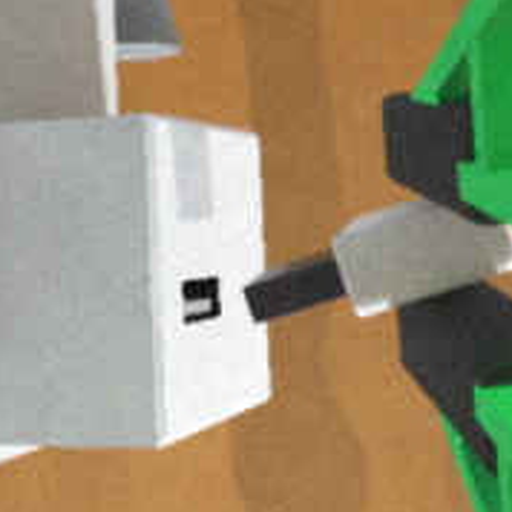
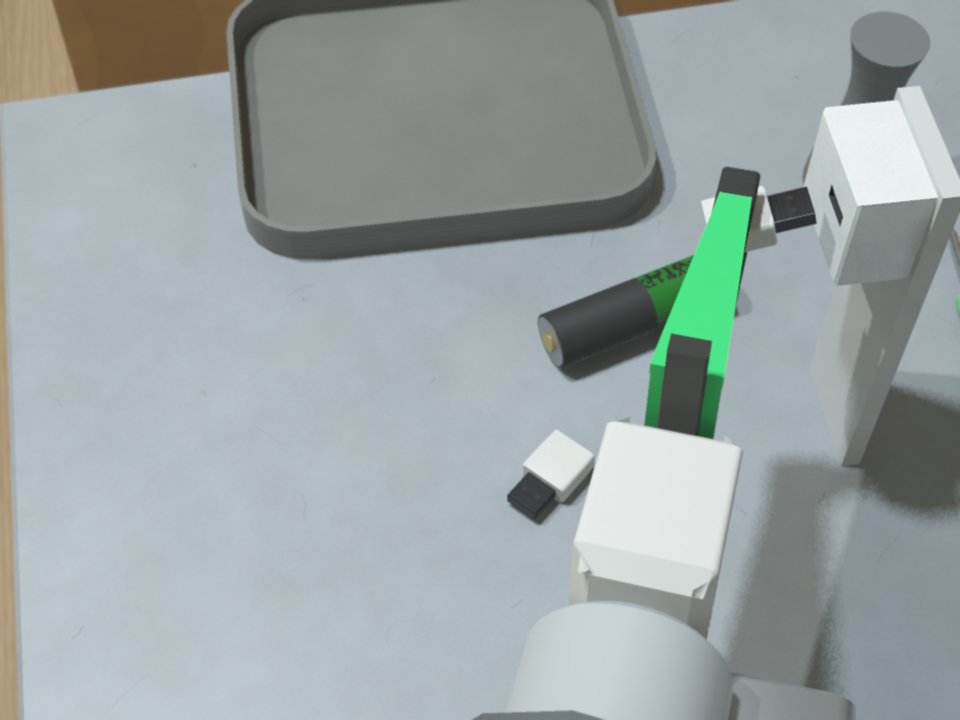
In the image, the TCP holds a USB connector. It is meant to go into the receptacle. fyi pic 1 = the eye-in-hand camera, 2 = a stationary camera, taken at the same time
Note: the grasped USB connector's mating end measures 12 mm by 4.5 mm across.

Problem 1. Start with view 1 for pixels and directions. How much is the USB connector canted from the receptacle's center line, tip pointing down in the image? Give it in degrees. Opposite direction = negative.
+15
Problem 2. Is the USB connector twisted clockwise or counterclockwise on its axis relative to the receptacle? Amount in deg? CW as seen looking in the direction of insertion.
8° counterclockwise
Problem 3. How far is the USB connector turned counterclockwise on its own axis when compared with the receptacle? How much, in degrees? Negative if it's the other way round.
+8
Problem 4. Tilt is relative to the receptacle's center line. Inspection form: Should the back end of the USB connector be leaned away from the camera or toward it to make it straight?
The back end should be leaned 2° toward the camera.
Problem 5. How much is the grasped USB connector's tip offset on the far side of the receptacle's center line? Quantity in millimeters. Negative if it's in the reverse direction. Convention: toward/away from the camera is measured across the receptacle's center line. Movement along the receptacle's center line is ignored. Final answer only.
+1
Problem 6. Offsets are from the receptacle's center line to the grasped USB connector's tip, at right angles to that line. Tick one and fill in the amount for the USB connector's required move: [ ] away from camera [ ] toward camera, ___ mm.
Toward camera, 1 mm
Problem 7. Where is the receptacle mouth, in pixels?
(202, 299)
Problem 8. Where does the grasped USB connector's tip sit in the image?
(259, 296)
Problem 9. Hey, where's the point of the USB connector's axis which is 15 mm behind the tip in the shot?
(379, 258)
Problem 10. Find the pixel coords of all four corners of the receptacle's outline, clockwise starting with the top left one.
(181, 280), (219, 275), (221, 317), (183, 325)
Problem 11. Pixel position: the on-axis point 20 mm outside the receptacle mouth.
(368, 295)
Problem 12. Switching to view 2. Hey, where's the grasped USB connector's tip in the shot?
(812, 204)
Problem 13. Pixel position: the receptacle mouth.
(835, 205)
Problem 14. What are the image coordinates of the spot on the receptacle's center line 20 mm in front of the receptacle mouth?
(767, 212)
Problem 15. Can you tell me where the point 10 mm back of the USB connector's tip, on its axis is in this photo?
(777, 213)
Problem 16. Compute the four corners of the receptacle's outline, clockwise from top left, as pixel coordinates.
(831, 183), (843, 216), (840, 227), (828, 195)
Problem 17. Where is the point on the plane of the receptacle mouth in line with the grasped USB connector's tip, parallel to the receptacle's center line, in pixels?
(834, 202)
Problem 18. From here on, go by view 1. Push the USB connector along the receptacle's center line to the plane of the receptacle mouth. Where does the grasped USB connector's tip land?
(205, 298)
